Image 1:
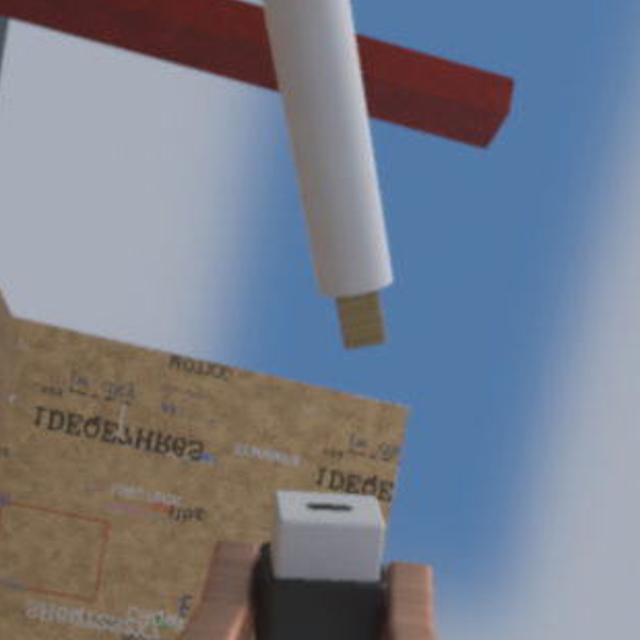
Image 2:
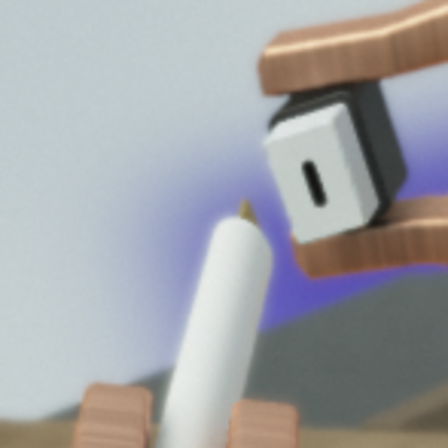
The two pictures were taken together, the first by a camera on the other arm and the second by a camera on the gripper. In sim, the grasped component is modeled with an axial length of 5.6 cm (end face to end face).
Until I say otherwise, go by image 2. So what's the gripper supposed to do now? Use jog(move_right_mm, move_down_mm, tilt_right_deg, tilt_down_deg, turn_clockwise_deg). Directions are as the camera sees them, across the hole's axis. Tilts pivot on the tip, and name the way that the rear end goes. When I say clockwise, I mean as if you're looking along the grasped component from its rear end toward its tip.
jog(2.8, 2.1, -6, -15, -4)
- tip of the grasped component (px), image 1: [365, 345]
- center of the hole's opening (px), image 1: [329, 507]
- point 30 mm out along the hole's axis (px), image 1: [351, 282]
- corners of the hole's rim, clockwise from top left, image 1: [307, 503], [349, 506], [350, 510], [308, 508]
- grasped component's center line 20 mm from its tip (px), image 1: [337, 180]
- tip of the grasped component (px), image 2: [251, 216]
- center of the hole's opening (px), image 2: [314, 183]
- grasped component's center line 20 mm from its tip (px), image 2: [226, 315]
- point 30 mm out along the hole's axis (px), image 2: [257, 256]
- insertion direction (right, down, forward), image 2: [0.23, -0.51, 0.83]
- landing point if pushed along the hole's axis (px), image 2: [293, 166]
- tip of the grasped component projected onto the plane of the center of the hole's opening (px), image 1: [348, 502]

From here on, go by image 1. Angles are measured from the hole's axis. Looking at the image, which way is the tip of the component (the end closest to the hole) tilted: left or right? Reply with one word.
right

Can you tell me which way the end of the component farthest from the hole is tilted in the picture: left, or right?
Left
